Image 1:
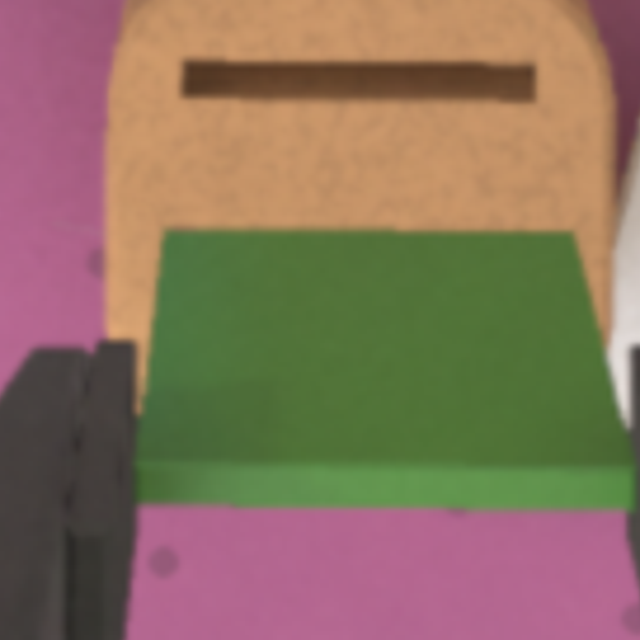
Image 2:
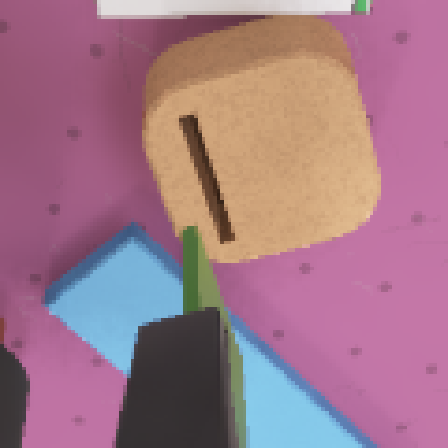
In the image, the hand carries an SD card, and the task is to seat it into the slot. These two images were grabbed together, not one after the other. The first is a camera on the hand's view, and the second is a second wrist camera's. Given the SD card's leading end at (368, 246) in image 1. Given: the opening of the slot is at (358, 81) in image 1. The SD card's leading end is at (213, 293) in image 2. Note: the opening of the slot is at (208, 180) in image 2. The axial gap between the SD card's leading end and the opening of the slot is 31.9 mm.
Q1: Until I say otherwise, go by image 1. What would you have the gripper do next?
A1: It's lined up and straight, so guide it straight in.
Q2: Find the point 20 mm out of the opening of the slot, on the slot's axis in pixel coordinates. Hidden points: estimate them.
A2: (365, 179)
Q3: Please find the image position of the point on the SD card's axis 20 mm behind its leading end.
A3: (378, 385)
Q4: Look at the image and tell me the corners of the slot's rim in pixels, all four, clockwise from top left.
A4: (180, 59), (537, 62), (537, 102), (179, 99)
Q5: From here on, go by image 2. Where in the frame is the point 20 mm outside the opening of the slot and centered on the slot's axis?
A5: (211, 247)
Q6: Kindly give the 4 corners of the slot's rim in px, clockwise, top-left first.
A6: (178, 117), (194, 113), (236, 240), (220, 244)
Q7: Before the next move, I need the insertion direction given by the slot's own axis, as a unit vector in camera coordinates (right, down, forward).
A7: [0.01, -0.61, 0.80]
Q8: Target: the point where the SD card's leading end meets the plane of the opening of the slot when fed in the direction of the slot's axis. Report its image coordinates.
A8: (207, 181)
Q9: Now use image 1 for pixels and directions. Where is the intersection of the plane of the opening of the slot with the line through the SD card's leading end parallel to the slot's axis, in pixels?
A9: (356, 79)
